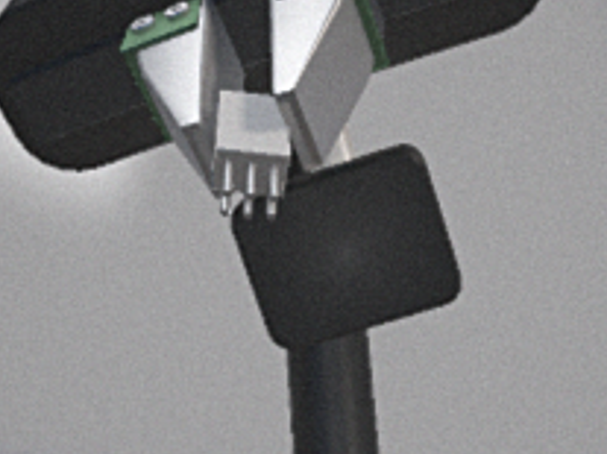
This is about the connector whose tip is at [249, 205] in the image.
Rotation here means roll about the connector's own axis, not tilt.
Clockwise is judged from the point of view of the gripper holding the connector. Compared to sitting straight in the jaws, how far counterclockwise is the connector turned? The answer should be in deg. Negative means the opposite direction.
28.9

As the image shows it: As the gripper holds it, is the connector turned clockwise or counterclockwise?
clockwise

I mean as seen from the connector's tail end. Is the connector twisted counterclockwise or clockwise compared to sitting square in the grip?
counterclockwise

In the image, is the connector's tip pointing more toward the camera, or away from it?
toward

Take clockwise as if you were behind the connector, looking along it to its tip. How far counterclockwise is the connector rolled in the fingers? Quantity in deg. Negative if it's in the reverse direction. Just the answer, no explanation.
28.9
